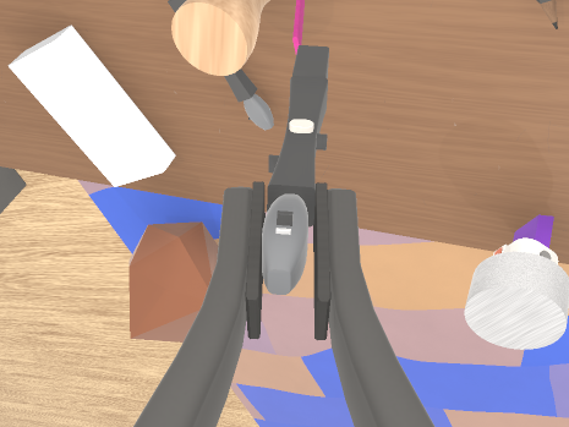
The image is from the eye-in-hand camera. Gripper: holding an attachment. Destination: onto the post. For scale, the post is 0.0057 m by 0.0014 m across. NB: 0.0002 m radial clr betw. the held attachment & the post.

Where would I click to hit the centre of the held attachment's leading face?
(312, 68)
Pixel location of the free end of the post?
(296, 46)
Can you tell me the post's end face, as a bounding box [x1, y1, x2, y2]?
[292, 36, 301, 56]
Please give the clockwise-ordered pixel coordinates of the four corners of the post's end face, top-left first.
(292, 37), (297, 36), (301, 55), (296, 56)
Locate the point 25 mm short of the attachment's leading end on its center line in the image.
(305, 115)
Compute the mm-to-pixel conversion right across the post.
3.8
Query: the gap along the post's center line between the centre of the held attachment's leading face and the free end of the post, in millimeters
8.9 mm
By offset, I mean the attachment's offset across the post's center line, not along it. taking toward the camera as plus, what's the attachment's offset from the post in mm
-0.7 mm
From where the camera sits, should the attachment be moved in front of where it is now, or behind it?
in front
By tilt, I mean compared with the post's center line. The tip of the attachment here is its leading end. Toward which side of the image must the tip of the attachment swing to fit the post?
Left
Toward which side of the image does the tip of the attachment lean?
Right
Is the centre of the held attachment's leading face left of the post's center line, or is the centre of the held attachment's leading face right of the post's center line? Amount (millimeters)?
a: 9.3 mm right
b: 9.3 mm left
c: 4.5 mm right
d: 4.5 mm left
c
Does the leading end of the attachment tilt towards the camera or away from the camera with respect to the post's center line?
Away
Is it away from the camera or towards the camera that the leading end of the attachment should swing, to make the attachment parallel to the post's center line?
Towards
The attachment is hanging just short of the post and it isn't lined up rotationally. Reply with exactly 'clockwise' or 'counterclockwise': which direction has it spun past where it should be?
clockwise
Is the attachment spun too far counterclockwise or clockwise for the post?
Clockwise
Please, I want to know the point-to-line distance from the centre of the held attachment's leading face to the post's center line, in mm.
4.6 mm
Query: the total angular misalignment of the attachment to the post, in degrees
7 deg
